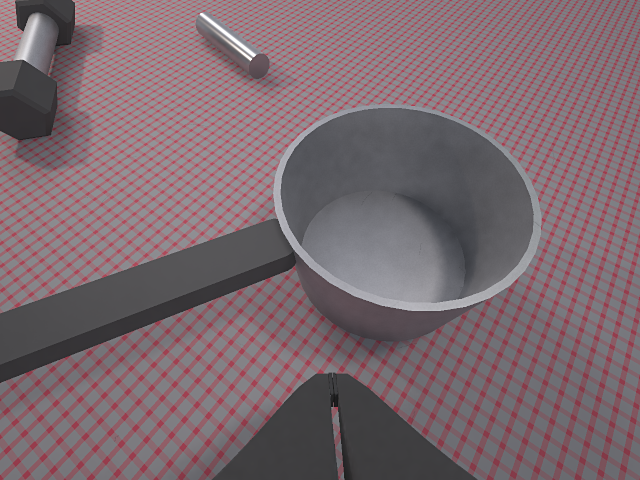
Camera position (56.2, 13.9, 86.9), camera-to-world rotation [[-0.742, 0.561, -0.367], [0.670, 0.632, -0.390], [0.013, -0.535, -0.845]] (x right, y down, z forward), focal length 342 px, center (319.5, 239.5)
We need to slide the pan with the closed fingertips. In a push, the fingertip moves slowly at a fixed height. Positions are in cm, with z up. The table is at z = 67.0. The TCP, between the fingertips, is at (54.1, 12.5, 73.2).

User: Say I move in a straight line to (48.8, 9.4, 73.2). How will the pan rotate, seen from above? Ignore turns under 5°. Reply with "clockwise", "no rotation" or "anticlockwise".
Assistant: no rotation

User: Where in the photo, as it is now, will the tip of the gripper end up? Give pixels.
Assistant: (370, 246)

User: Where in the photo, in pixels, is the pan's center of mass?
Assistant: (375, 237)

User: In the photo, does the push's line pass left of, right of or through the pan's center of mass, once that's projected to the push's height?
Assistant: Through it

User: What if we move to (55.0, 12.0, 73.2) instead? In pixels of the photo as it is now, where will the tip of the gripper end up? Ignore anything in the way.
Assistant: (305, 386)

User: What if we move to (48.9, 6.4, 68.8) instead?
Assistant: (323, 253)

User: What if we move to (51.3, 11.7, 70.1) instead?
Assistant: (360, 337)

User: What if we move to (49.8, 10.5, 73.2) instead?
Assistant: (372, 274)

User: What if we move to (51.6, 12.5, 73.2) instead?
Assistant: (376, 334)

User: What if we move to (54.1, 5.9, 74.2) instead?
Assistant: (227, 252)
